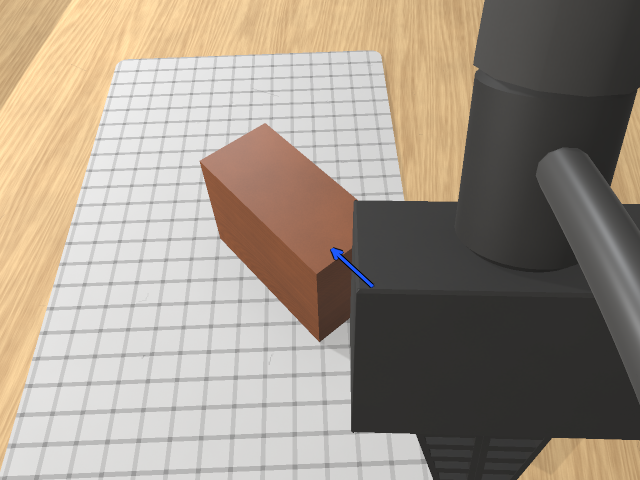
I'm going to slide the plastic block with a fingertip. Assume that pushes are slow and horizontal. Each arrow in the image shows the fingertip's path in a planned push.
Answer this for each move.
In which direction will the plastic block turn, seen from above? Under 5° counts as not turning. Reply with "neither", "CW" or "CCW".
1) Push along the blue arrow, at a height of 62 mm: neither
